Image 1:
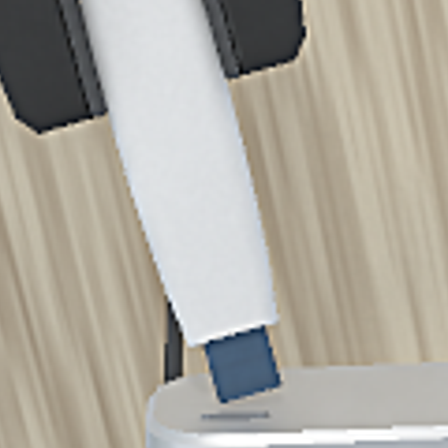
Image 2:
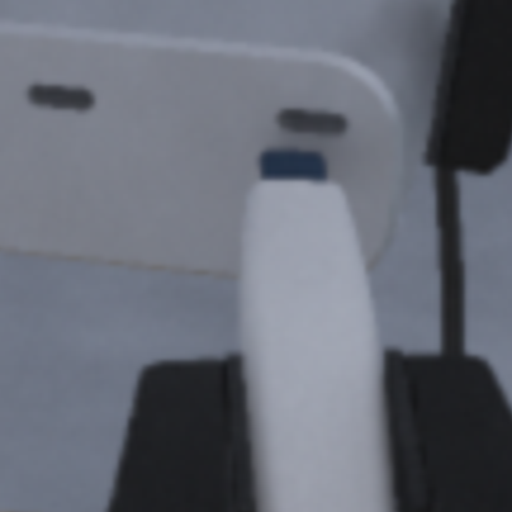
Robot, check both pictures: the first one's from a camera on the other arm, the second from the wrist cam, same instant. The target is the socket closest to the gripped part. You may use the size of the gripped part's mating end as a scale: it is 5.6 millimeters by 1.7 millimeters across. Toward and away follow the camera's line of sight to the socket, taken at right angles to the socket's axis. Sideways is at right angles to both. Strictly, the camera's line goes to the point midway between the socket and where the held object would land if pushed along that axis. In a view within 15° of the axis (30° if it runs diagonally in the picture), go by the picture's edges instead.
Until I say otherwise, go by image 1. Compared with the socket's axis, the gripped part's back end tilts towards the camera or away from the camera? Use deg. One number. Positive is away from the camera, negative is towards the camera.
+17
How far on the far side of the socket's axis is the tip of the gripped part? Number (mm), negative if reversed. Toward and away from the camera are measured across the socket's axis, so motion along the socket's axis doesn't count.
+3.0
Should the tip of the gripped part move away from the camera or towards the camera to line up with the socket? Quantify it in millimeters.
Towards, 3.0 mm
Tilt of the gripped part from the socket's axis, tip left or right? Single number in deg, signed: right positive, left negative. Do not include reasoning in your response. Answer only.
+14
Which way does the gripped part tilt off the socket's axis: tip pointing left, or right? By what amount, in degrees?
Right, 14°
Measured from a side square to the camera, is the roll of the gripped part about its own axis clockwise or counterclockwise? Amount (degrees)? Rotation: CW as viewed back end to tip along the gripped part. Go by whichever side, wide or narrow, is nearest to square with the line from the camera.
Clockwise, 6°
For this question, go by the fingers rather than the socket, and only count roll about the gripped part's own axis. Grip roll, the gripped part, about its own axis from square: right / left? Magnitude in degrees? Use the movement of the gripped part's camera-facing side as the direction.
Left, 5°
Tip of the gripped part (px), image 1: (251, 395)
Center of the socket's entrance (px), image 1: (234, 416)
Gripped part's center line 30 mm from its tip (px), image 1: (156, 60)
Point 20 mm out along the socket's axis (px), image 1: (225, 179)
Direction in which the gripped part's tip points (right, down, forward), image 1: [0.28, 0.96, 0.02]
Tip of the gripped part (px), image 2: (292, 157)
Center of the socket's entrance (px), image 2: (313, 122)
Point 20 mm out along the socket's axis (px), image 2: (268, 214)
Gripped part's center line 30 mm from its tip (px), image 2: (315, 412)
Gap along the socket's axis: 0.9 mm
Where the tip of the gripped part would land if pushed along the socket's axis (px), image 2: (294, 153)
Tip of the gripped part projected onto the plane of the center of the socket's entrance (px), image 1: (251, 405)
